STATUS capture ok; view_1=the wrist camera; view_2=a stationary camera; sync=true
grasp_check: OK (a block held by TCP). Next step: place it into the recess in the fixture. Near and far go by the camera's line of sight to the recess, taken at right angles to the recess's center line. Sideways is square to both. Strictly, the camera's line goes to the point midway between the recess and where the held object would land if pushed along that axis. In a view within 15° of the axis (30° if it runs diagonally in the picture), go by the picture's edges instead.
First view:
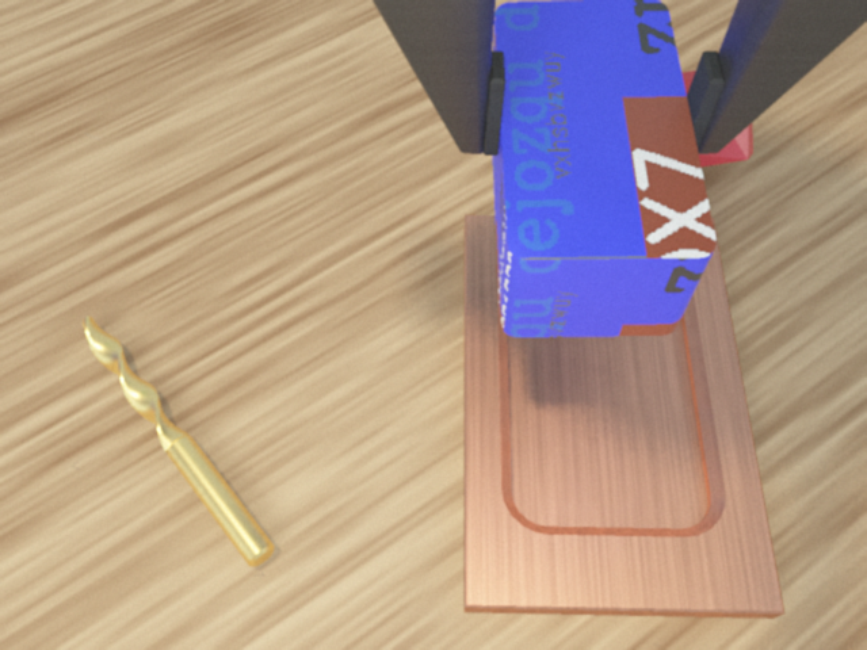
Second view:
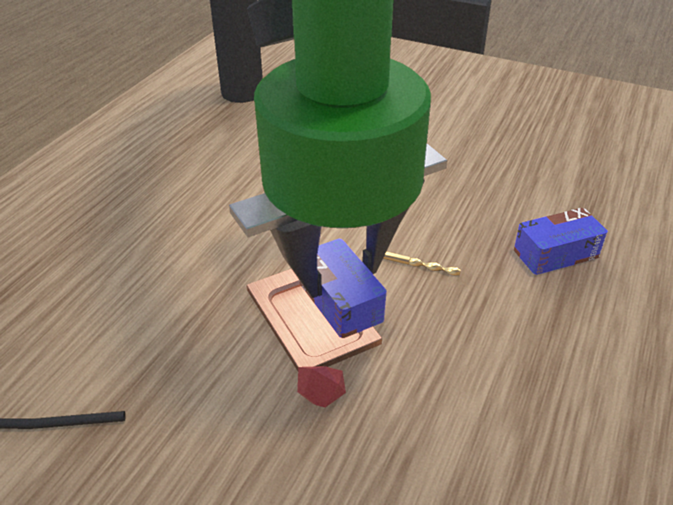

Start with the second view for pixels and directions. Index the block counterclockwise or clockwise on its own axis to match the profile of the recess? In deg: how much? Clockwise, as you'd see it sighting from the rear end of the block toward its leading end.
Clockwise, 1°
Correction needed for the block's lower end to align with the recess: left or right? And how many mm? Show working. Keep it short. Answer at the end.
Leading end at (340,300), recess at (314,313)
Gap along the axis ≈ 25.3 mm
Pushed straight in, it lands at (340,330)
Its miss has a component of 26.0 px right
Scale that way ≈ 1.65 px/mm
Offset = 26.0 / 1.65 = 15.8 mm
Final answer: Left, 15.8 mm
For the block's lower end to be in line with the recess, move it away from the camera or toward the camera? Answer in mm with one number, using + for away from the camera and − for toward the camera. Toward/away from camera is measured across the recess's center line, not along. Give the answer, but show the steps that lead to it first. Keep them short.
The second view: leading end at (340,300), recess at (314,313)
The first view: leading end at (576,206), recess at (602,371)
Let g be the gap along the axis, d the offset away from the second view's camera, and s the offset to the right in the second view
s ≈ 15.7 mm
In the second view it looks 6.8 mm out along the axis: 0.69 g + 0.72 d - 0.02 s = 6.8
In the first view it looks 25.2 mm out along the axis: 0.47 g - 0.88 d + 0.04 s = 25.2
Solving: g = 25.3 mm, d = -14.4 mm
Final answer: 14.4
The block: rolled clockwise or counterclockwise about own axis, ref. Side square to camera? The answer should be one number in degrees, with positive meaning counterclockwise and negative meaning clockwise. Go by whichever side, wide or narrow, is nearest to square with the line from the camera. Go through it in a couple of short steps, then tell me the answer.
Across its leading end, its midline runs from (318,309) to (362,292)
Square to the camera, that would run from (315,300) to (365,301)
So it's rolled about 31° counterclockwise
Final answer: 31
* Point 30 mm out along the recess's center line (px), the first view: (635,290)
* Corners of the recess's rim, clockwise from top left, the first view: (505,242), (676,245), (719,526), (513,522)
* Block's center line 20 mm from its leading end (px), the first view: (592,127)
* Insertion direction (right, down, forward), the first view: [0.00, 0.48, 0.88]
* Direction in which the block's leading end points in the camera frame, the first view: [0.02, 0.49, 0.87]
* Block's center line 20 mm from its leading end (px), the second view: (341,275)
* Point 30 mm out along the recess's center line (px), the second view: (312,278)
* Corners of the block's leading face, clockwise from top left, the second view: (297,281), (340,266), (386,321), (341,339)
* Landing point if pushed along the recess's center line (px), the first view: (557,282)
